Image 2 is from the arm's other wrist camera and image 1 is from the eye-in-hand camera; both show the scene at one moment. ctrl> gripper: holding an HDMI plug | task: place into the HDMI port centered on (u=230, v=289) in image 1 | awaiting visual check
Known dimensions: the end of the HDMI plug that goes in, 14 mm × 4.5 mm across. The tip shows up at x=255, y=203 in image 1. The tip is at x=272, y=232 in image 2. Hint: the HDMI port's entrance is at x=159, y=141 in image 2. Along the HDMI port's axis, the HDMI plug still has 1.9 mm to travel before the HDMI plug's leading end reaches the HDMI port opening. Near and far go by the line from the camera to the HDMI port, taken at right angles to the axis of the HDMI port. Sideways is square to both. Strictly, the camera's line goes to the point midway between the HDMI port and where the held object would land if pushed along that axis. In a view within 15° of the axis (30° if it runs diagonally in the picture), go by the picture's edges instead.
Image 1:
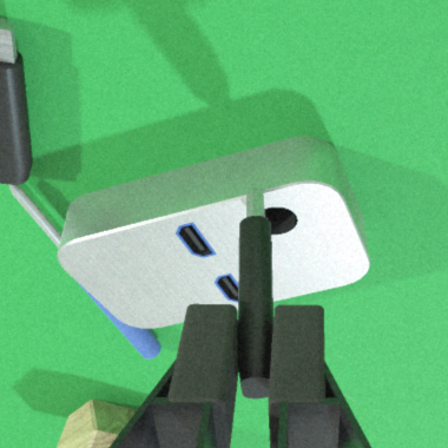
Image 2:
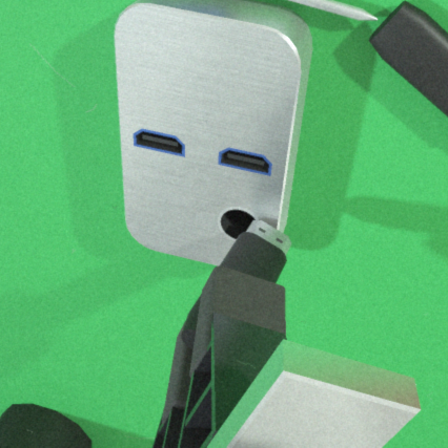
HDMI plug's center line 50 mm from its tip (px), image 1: x=256, y=387
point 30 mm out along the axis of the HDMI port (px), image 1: x=229, y=377
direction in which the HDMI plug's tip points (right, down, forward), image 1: [-0.06, -0.82, 0.57]
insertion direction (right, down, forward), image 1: [-0.08, -0.75, 0.66]
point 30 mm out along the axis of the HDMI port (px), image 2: x=113, y=198
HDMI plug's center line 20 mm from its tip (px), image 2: x=249, y=271
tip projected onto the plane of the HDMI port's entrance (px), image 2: x=273, y=228
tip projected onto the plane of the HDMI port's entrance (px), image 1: x=255, y=198

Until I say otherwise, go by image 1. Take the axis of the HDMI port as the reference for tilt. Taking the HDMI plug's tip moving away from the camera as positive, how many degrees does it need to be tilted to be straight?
6°

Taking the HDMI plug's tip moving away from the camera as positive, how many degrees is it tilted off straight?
-6°

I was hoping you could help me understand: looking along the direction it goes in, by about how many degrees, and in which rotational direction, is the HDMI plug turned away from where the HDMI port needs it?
18° clockwise

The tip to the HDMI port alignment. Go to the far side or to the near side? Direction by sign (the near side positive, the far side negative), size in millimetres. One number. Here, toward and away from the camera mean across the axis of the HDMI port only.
-43.7

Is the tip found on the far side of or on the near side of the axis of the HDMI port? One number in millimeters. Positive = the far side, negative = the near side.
-43.7

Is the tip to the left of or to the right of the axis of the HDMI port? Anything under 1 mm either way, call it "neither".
right

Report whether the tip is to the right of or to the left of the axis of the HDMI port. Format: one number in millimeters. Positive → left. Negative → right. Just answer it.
-7.1

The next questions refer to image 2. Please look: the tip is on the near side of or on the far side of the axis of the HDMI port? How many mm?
far side, 8.3 mm

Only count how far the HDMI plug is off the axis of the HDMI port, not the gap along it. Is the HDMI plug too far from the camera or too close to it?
Too far from the camera, by 8.3 mm.
